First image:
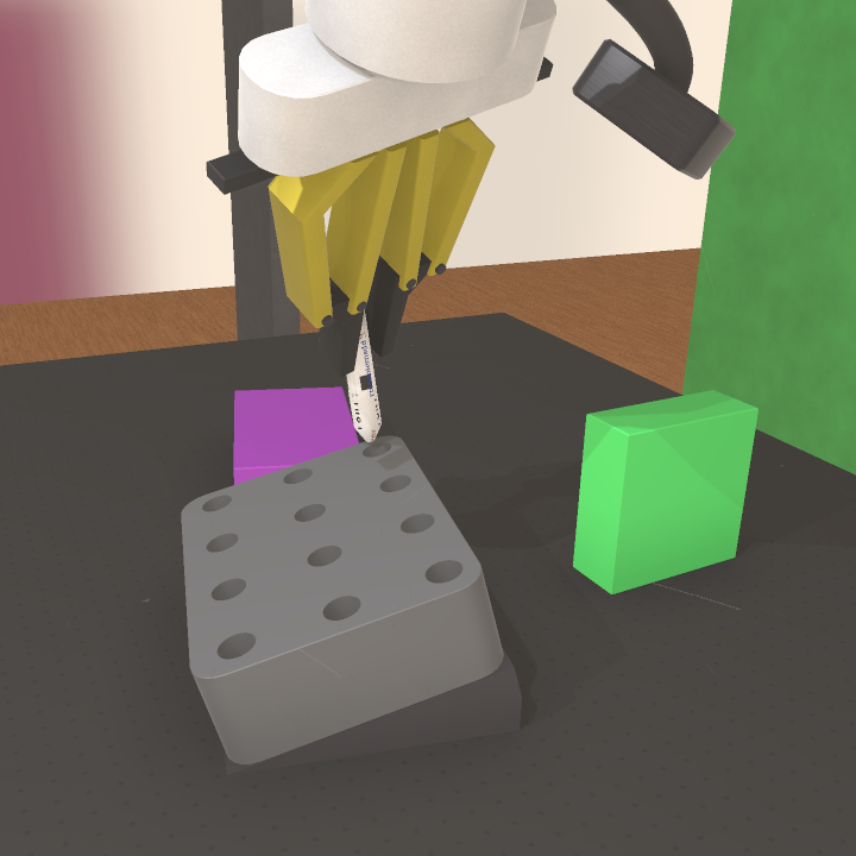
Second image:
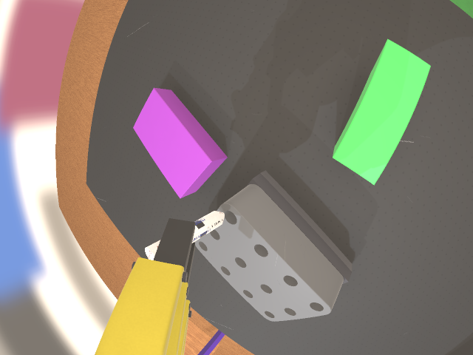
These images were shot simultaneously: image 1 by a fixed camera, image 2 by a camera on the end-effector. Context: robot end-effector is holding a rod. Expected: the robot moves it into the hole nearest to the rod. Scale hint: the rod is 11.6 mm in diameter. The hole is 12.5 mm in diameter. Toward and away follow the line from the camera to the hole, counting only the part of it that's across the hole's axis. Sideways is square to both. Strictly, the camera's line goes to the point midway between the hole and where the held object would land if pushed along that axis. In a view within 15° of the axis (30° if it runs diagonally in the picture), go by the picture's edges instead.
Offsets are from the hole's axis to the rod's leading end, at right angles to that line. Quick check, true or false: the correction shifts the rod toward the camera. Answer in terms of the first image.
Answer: True
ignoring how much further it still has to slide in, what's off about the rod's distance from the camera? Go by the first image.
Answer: it's too far
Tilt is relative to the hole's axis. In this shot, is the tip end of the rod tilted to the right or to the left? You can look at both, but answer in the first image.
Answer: It's tilted to the left.
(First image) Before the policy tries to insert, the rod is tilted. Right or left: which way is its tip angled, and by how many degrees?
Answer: Left, 7 degrees
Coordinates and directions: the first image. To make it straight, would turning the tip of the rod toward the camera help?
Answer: No
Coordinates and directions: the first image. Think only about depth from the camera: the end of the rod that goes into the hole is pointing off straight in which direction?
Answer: Toward the camera
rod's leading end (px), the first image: x=370, y=440
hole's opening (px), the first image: x=376, y=449
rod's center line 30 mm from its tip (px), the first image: x=359, y=372
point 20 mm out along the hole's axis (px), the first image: x=364, y=407
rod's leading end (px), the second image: x=222, y=214
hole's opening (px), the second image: x=230, y=217
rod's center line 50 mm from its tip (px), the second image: x=171, y=244
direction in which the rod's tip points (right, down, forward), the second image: [0.60, -0.24, 0.76]
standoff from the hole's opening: 2 mm
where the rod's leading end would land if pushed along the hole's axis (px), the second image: x=225, y=212
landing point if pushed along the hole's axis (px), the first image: x=371, y=445
